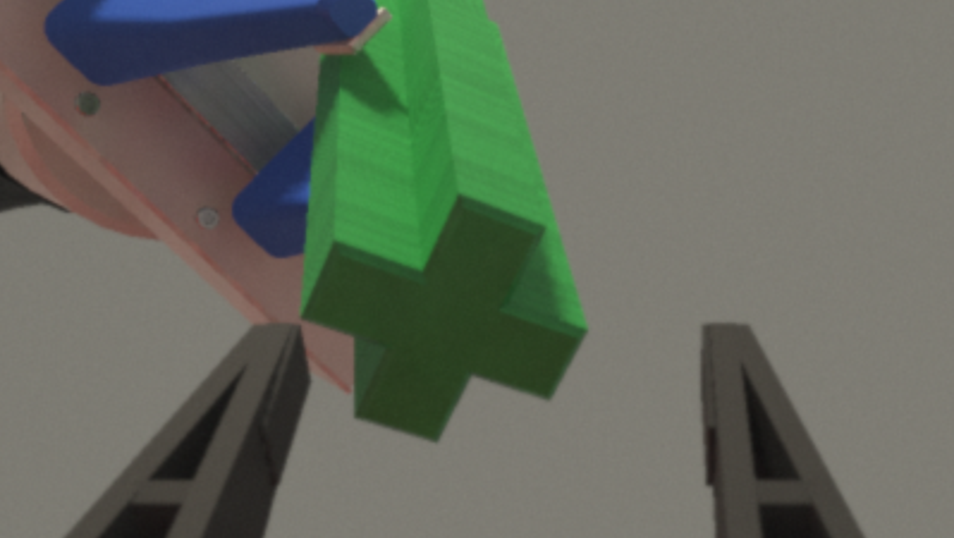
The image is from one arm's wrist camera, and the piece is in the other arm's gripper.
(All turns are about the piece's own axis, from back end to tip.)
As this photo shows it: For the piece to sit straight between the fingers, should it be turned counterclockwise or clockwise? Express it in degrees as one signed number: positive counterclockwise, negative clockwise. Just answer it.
-27.7
